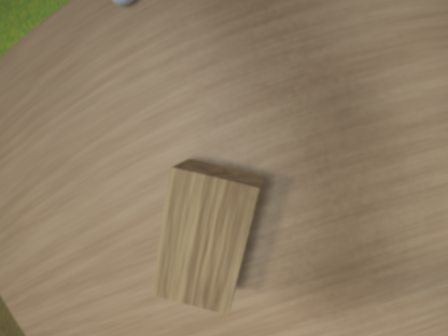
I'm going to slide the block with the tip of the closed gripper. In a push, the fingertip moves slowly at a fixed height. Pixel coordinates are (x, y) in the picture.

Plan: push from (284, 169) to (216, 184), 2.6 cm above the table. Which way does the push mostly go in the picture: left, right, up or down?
left

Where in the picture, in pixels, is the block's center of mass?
(207, 235)

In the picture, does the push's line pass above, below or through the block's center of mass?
Above it

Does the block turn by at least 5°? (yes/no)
yes
